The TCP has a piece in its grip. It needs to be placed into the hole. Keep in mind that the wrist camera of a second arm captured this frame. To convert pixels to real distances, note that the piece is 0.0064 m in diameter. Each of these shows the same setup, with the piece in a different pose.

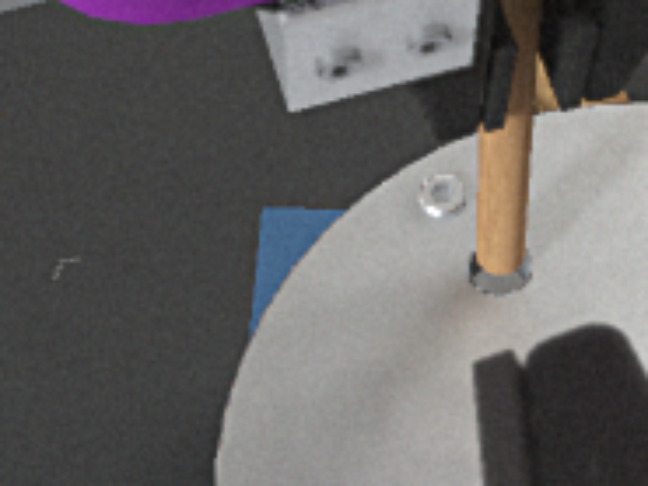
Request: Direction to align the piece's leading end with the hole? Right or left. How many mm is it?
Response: 0.0 mm
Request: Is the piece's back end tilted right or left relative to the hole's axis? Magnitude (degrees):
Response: 0°
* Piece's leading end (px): (500, 253)
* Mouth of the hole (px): (499, 266)
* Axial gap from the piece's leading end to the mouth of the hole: 3.5 mm

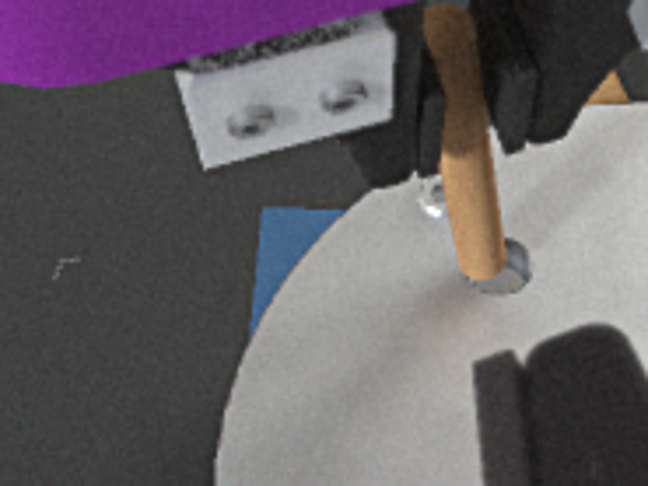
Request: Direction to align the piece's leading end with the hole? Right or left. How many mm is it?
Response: 2.4 mm right
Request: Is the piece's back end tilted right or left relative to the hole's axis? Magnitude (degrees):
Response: 4° left
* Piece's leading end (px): (481, 257)
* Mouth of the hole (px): (499, 266)
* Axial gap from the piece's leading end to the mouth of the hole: 4.2 mm

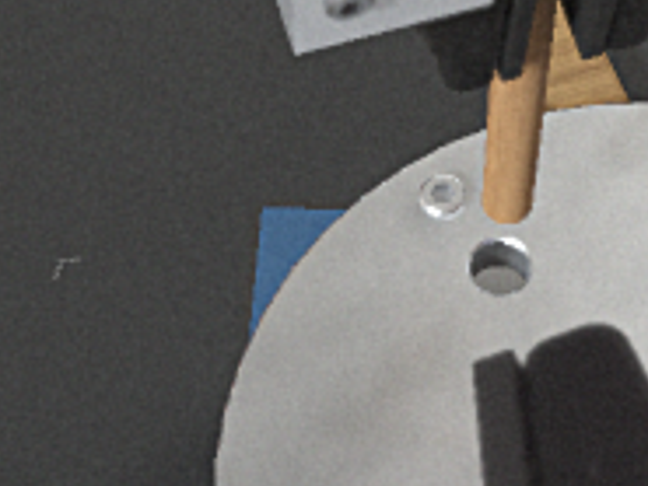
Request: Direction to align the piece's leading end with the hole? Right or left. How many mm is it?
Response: 0.6 mm left
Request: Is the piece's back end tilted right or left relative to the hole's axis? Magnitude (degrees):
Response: 1° right
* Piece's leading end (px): (507, 201)
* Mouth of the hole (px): (499, 266)
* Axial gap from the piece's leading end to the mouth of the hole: 17.9 mm
